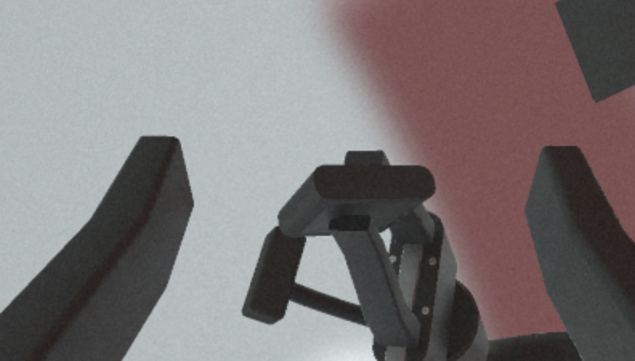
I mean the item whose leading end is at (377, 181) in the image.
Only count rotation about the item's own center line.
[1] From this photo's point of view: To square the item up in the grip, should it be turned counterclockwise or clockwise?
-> clockwise
